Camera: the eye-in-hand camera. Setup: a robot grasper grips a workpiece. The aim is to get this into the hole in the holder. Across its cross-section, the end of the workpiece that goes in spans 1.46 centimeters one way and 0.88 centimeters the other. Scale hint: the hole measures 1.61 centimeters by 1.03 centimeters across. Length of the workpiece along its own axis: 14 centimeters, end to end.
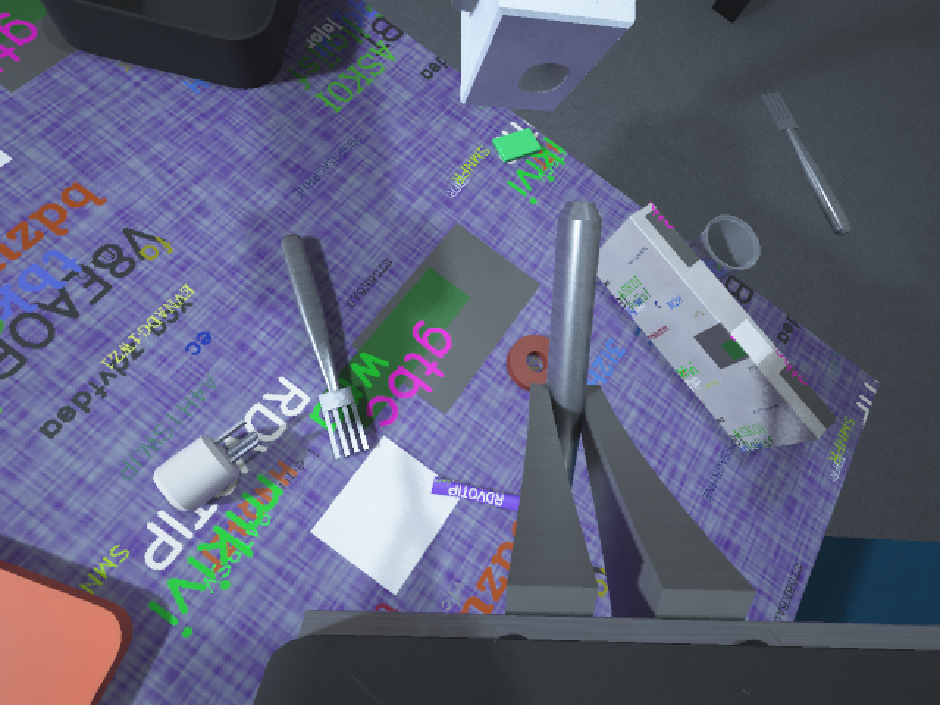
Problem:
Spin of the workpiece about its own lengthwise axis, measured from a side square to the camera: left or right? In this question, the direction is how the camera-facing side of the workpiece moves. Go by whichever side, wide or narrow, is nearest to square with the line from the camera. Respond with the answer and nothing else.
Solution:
right

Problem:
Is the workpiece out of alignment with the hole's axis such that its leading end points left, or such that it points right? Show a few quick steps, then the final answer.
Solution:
Leading end at [580, 201]
50 mm back along its center line: [565, 393]
If it were straight, that would be at [574, 405]
The difference has a component of 8.3 px left
At about 3.9 px/mm, that's 8.3 / 3.9 = 2.1 mm
Its rear end leans asin(2.1 / 50) = 2° that way, so its leading end points right
Answer: right

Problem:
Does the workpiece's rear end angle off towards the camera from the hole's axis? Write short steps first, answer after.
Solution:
If it were straight, the workpiece would be seen about 80° from end-on
It's seen about 91° from end-on
Its rear end leans 91 - 80 = 11° away from the camera, so its leading end points towards the camera
Answer: no

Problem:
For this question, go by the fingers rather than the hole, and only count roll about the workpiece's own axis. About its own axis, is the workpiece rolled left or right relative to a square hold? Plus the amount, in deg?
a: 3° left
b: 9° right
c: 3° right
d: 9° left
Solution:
b

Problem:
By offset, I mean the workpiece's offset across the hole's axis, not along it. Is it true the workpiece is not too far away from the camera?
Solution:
No

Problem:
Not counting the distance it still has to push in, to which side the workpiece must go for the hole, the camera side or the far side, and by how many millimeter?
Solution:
To the camera side, 4.2 mm.
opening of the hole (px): [543, 78]
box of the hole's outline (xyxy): [517, 63, 570, 92]
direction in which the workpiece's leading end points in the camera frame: [0.02, -0.95, -0.30]
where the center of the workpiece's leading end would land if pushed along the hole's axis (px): [584, 84]
